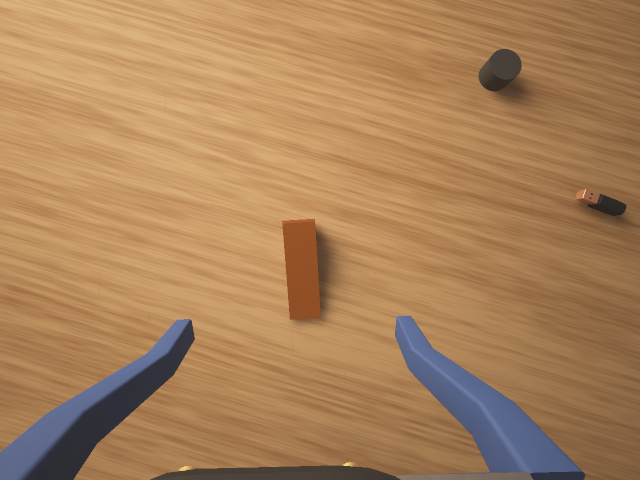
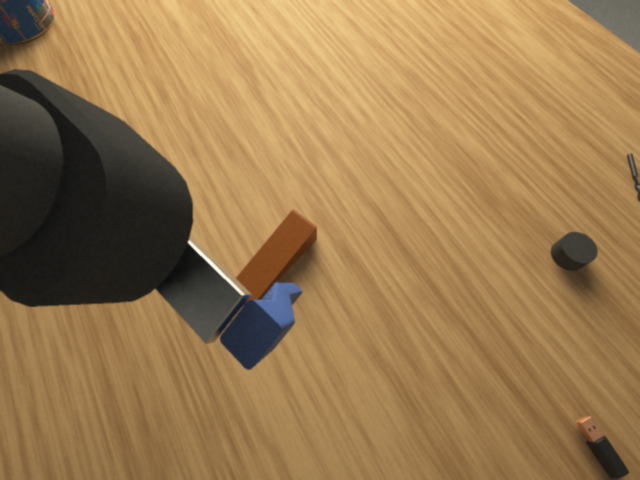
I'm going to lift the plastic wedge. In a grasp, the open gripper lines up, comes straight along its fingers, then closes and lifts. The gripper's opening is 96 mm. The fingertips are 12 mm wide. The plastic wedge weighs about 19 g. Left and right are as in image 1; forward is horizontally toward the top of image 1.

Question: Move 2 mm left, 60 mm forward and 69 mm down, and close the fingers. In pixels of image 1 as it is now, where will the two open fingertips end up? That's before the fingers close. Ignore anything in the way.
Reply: (233, 224) and (364, 223)

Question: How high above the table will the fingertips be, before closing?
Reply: 18 mm

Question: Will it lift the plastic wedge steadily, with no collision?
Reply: Yes

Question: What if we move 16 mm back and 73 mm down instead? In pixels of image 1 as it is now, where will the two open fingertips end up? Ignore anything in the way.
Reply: (235, 329) and (368, 327)

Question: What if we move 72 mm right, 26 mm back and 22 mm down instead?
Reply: (341, 368) and (515, 365)

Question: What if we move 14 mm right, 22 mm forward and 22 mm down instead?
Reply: (237, 279) and (409, 277)

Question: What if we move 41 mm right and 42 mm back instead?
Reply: (279, 421) and (485, 417)

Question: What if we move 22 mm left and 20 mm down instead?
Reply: (168, 321) and (345, 318)

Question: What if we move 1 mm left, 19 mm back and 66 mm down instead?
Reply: (231, 336) and (369, 333)

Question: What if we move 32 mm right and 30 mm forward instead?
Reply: (261, 266) and (458, 264)

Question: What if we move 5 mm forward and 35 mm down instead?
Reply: (218, 307) and (379, 305)
